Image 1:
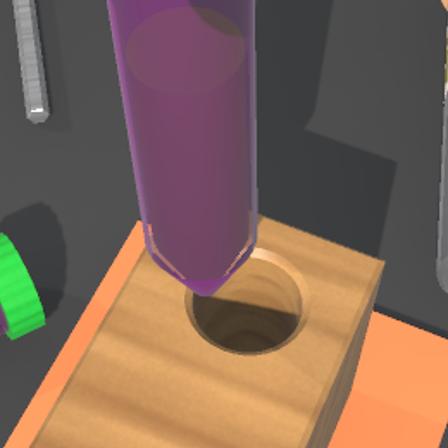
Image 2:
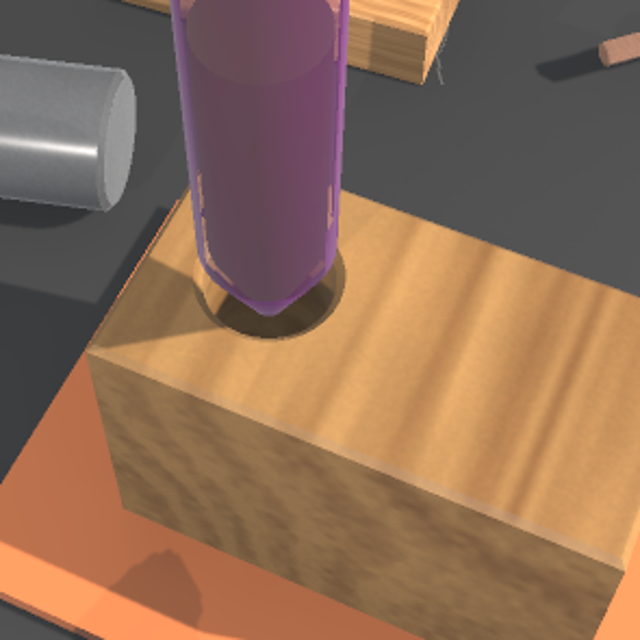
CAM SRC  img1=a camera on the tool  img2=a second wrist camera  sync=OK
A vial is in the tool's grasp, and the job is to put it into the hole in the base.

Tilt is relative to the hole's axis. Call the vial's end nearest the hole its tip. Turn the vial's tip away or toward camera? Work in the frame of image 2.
toward
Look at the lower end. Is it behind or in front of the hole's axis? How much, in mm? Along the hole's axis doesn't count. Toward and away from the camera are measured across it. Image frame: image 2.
in front, 6.7 mm
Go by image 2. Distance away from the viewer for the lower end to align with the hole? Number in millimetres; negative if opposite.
6.7
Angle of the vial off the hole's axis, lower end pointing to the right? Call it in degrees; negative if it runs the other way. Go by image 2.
-0.2
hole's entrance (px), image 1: [247, 299]
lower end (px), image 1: [205, 285]
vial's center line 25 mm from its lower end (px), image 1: [197, 189]
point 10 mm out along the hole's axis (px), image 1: [250, 265]
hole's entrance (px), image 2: [269, 275]
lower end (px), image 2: [268, 301]
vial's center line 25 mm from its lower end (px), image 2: [265, 189]
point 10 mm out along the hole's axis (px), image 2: [267, 230]
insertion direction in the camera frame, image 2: [0.00, 0.57, 0.82]
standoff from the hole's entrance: 4.4 mm
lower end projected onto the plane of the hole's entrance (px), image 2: [269, 320]
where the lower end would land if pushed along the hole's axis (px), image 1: [204, 299]
